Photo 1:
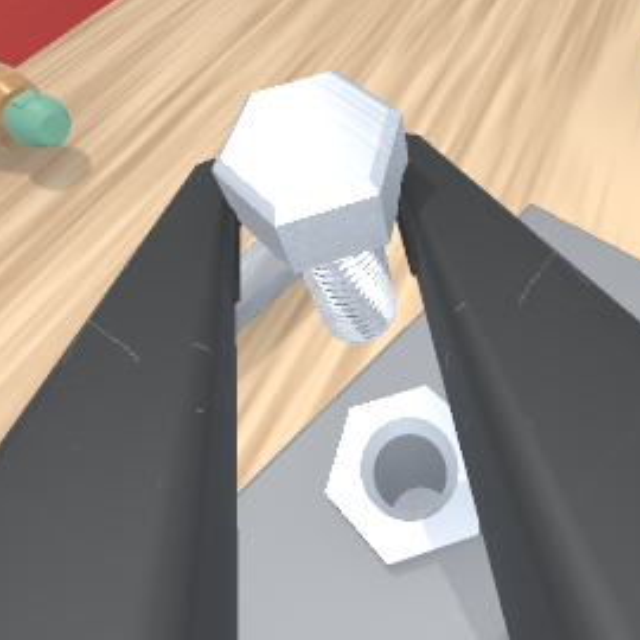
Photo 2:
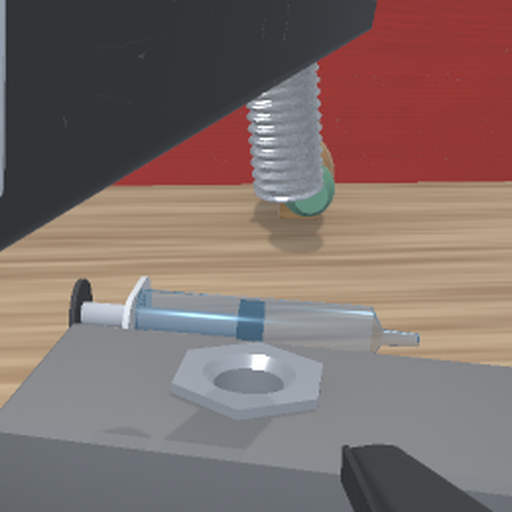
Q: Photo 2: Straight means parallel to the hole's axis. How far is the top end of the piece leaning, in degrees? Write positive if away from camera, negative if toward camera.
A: -9°

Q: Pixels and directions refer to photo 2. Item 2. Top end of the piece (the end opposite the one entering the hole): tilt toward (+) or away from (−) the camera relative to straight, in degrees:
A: 9°

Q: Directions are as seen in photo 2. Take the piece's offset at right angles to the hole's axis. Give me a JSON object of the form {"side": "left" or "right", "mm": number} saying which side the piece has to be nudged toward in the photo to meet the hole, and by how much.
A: {"side": "left", "mm": 5}

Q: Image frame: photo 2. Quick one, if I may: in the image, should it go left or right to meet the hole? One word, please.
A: left

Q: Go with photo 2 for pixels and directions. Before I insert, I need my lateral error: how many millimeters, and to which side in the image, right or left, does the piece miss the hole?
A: 5 mm, right

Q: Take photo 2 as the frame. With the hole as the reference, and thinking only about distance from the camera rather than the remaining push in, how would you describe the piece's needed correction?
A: Closer to the camera

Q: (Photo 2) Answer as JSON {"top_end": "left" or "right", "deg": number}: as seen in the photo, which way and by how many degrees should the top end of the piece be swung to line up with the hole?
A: {"top_end": "right", "deg": 8}

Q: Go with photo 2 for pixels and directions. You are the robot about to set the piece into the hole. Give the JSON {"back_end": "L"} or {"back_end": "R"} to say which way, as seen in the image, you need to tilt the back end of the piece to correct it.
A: {"back_end": "R"}

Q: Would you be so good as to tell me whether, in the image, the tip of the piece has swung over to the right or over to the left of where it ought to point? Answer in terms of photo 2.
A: It has swung 8° over to the right.
